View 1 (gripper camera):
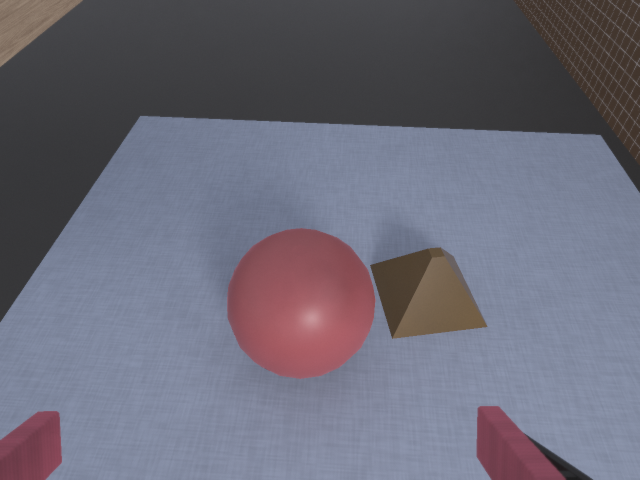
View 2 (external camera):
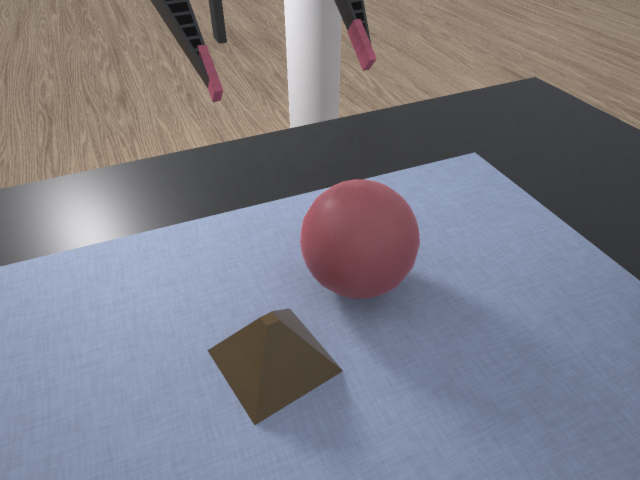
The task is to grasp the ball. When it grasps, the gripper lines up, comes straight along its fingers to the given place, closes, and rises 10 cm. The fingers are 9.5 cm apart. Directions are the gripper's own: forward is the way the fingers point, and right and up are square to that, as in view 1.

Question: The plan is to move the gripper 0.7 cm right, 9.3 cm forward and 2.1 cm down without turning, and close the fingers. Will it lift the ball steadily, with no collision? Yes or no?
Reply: No

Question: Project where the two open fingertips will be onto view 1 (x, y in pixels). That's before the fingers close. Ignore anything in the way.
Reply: (196, 375) and (415, 372)

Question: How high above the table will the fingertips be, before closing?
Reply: 1.6 cm
